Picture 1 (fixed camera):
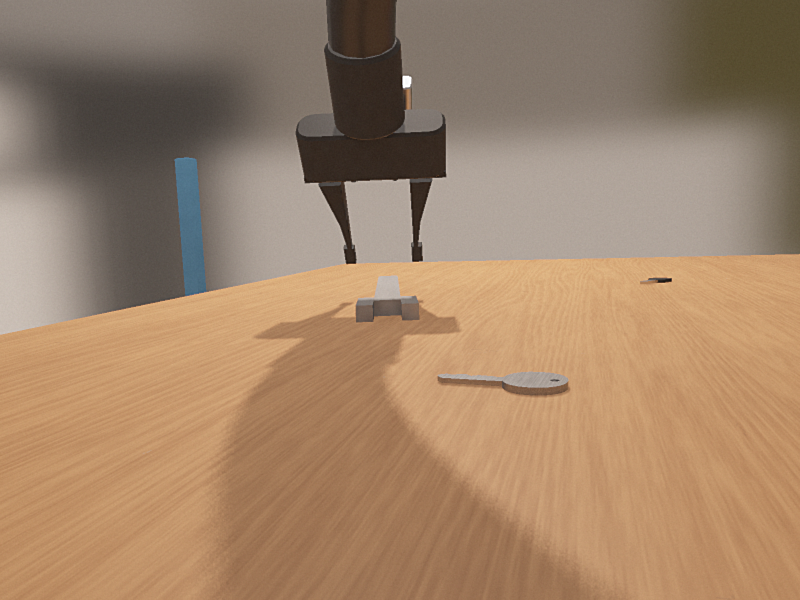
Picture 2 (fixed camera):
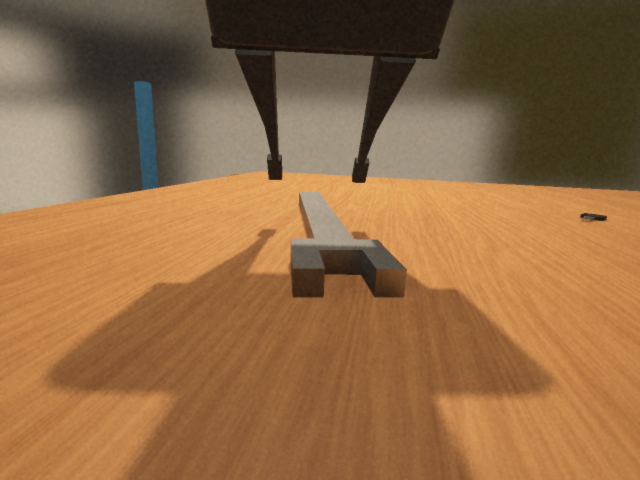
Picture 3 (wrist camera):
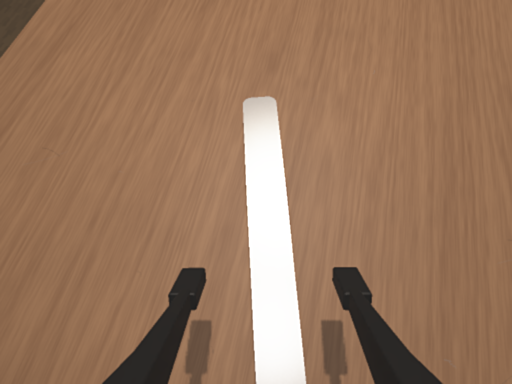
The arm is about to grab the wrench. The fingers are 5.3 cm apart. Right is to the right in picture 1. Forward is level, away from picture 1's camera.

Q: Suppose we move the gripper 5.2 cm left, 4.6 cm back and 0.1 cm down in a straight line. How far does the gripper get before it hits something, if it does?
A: All the way
